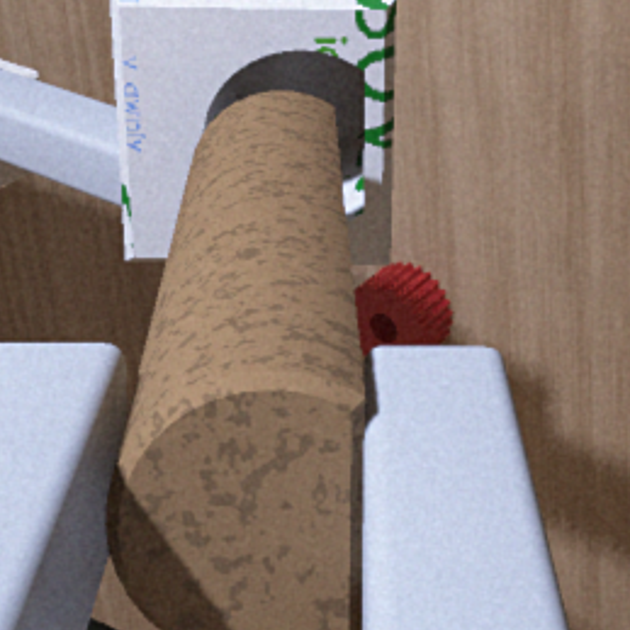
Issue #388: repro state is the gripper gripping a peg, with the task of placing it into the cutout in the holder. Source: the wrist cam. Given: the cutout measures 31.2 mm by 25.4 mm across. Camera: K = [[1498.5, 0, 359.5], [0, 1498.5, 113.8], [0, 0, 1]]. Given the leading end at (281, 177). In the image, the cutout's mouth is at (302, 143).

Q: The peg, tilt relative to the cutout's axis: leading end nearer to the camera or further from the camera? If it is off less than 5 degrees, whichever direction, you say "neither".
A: further
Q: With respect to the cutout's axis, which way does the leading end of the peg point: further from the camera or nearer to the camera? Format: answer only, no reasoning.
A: further
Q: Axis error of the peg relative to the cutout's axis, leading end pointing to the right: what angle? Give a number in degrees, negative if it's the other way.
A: -2.1
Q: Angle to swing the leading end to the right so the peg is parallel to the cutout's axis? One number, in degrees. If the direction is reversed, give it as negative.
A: 2.1
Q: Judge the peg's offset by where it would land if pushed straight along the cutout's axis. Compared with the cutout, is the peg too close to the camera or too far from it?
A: Too far
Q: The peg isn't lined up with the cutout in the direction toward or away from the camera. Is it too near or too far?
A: Too far
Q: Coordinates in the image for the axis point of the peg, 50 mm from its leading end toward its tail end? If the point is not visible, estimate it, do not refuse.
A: (277, 296)
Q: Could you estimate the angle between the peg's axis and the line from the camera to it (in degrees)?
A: 16.2 degrees
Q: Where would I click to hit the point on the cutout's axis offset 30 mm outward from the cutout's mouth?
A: (290, 232)
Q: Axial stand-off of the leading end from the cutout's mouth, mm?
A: 11.3 mm
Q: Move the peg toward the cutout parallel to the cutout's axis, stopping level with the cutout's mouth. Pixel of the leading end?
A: (286, 146)
